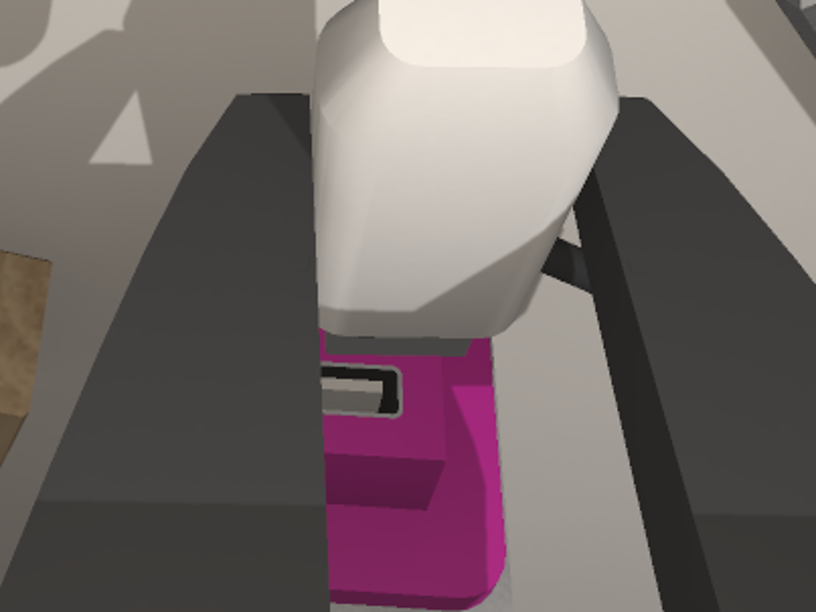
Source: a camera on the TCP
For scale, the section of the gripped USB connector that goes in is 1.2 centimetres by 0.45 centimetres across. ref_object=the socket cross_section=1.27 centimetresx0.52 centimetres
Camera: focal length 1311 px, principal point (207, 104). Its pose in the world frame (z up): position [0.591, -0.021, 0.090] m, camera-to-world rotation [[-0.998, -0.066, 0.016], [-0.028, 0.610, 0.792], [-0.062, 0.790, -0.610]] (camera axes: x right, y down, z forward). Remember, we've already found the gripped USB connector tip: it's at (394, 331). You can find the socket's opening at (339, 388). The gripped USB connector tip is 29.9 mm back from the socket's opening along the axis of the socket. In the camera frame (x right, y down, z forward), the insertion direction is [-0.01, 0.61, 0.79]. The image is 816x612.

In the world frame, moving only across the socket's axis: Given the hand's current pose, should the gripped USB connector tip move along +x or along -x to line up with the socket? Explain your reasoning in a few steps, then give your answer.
Move right ≈ -3.8 mm, along [-0.98, -0.02, 0.22]
Move to the far side ≈ 8.1 mm, along [-0.22, 0.00, -0.98]
x: -3.8 × -0.98 + 8.1 × -0.22 = 1.9 mm
Answer: +x
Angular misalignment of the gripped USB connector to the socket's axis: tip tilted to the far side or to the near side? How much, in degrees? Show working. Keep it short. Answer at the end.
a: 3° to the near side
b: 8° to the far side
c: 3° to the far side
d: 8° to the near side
Tip at (394, 331)
30 mm back along its center line: (437, 176)
If it were straight, that would be at (448, 124)
The difference has a component of 51.1 px to the near side
At about 11.8 px/mm, that's 51.1 / 11.8 = 4.3 mm
Its back end leans asin(4.3 / 30) = 8° that way, so its tip points to the far side
Answer: b
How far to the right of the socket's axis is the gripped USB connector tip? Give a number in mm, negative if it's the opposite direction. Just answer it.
3.8
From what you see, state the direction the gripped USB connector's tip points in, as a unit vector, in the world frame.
[-0.05, 0.99, -0.14]
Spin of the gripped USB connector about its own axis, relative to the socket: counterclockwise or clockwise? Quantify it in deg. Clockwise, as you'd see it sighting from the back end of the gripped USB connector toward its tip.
2° counterclockwise
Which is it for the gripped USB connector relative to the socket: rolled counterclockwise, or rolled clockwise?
Counterclockwise
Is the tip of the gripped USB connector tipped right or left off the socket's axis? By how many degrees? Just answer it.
0°
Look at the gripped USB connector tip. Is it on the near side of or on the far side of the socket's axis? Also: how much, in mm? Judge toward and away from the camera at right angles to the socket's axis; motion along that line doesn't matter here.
8.1 mm to the near side
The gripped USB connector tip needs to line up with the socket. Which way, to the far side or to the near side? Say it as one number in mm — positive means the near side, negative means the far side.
-8.1
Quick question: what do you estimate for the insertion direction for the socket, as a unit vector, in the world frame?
[-0.02, 1.00, 0.00]
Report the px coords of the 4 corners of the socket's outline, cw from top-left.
(282, 363), (397, 370), (398, 414), (280, 407)
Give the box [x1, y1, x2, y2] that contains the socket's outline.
[280, 363, 398, 414]
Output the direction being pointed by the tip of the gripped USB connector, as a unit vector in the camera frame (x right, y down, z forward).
[0.03, 0.49, 0.87]
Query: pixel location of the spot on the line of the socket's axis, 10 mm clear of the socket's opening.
(348, 345)
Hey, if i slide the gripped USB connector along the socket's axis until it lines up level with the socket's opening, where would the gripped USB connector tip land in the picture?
(358, 466)
